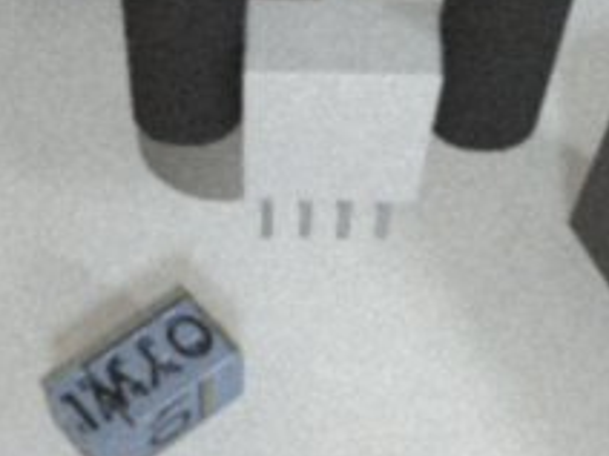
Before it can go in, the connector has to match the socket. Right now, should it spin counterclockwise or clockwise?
counterclockwise
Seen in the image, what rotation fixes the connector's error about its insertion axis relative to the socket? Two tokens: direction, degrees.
anticlockwise 41
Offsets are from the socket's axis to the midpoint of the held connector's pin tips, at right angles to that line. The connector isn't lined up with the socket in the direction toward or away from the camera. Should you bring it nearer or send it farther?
Nearer
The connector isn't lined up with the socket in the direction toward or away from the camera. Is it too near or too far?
Too far
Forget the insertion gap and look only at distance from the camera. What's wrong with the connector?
Too far from the camera.
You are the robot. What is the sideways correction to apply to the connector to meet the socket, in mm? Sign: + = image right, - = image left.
-24.9 mm
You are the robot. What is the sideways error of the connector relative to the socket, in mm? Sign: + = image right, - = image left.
+24.9 mm
